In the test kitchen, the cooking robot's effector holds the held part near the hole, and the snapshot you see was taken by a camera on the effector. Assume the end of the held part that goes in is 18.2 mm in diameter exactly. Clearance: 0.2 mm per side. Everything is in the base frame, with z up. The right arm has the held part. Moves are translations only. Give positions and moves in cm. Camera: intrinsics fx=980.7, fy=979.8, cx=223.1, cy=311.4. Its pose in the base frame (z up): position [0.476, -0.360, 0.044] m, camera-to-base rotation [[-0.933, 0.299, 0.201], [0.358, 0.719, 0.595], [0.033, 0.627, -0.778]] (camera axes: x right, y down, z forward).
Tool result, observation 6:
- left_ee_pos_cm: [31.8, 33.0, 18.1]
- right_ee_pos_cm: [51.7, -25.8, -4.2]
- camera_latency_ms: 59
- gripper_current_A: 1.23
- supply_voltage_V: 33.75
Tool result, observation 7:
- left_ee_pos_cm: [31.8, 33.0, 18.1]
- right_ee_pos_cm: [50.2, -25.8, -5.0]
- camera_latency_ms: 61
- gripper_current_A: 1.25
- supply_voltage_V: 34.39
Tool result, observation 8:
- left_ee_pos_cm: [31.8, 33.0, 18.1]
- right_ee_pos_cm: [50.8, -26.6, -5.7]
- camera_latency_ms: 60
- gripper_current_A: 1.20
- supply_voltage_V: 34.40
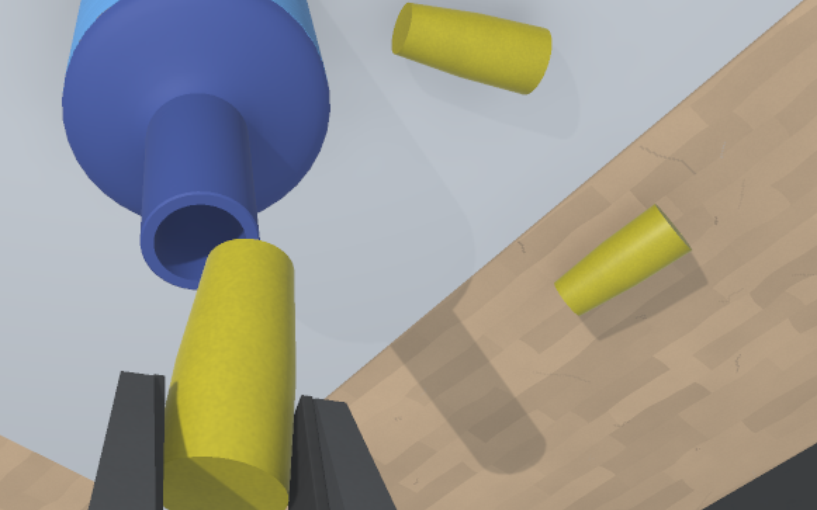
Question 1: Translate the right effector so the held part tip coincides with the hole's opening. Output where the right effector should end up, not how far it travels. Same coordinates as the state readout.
[52.2, -25.2, -9.0]
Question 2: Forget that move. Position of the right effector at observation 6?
[51.7, -25.8, -4.2]
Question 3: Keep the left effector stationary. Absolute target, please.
[31.8, 33.0, 18.1]
